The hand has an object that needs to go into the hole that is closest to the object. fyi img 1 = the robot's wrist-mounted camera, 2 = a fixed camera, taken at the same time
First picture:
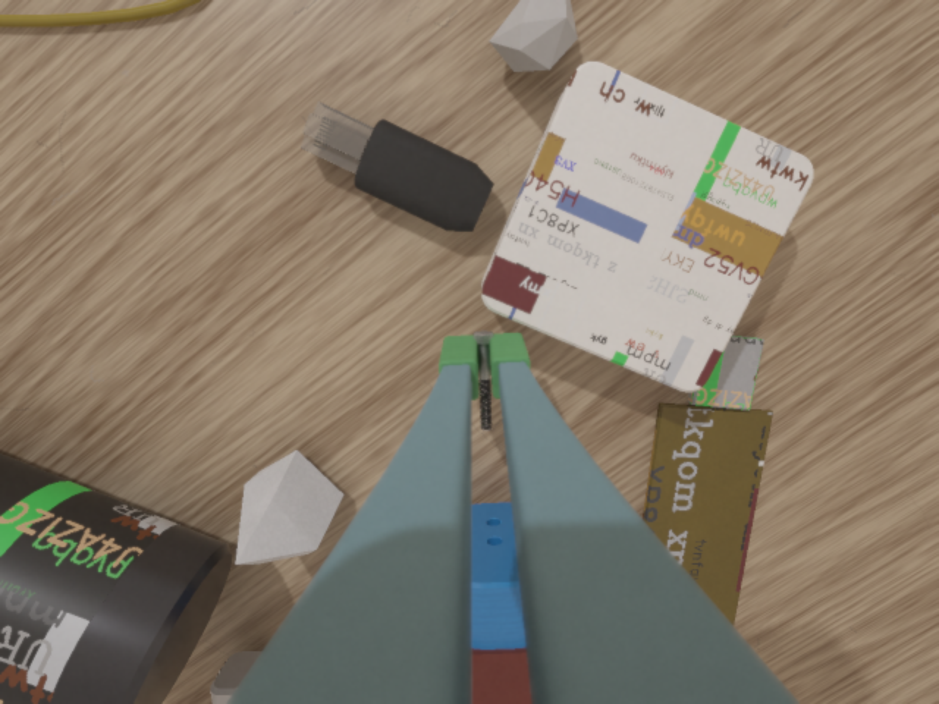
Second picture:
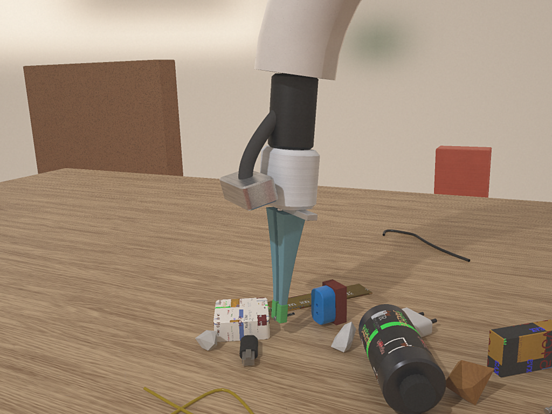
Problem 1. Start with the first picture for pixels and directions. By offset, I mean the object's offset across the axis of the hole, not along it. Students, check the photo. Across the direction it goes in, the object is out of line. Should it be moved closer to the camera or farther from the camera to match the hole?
Closer

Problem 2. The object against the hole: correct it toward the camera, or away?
toward the camera

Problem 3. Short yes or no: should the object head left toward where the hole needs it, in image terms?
No

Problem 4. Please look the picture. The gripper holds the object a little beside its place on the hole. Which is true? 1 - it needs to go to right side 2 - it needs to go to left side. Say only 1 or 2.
1
